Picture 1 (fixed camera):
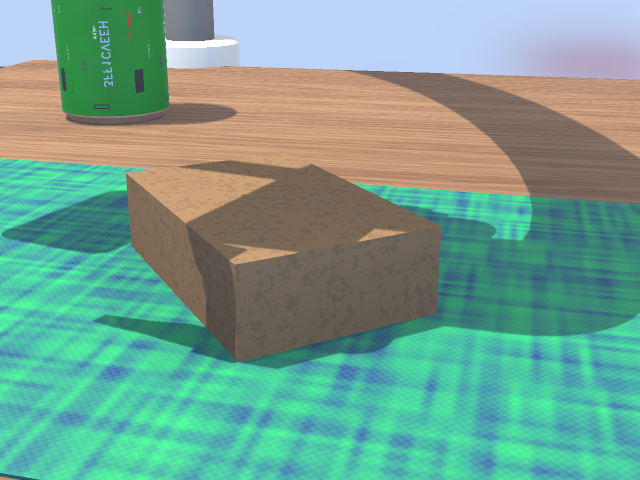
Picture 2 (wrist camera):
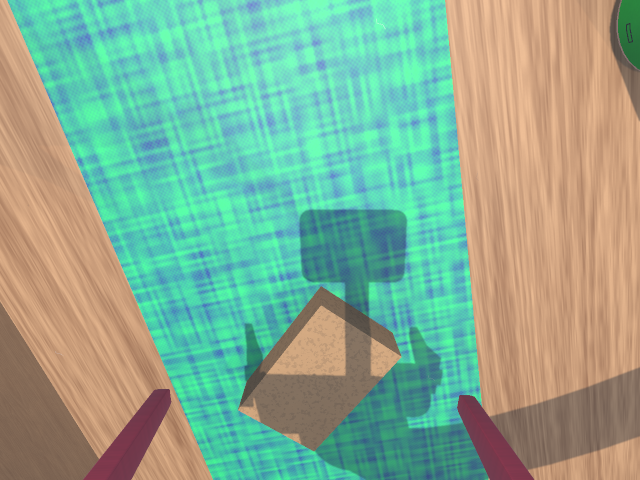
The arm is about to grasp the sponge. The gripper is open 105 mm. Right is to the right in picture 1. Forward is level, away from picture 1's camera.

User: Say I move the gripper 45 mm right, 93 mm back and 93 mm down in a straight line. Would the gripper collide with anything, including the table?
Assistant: Yes.
